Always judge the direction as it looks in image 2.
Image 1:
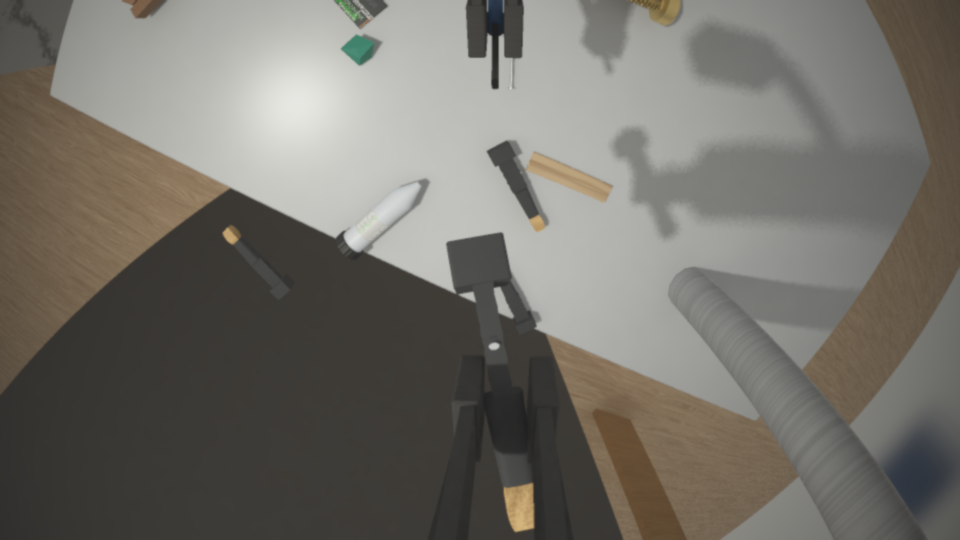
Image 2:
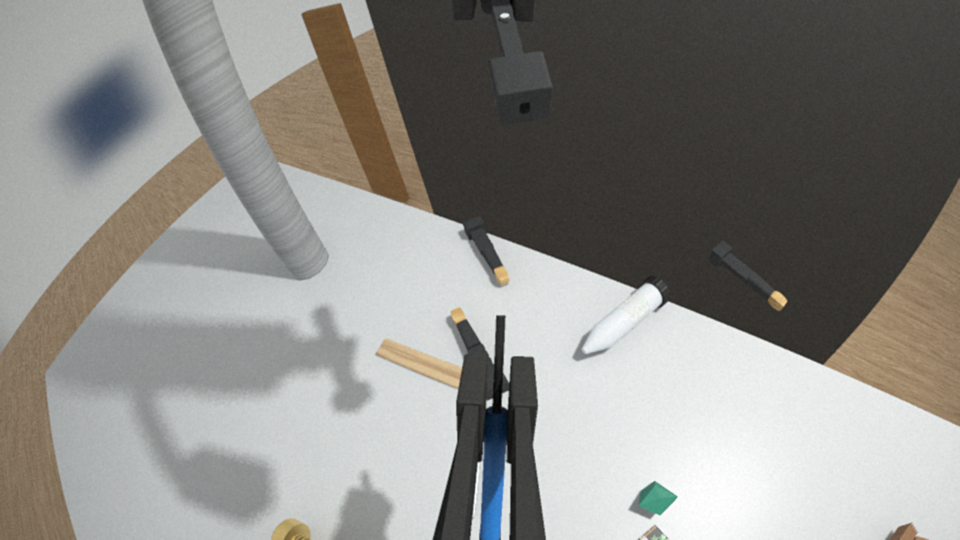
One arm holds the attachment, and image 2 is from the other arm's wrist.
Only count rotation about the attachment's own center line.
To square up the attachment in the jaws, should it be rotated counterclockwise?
No
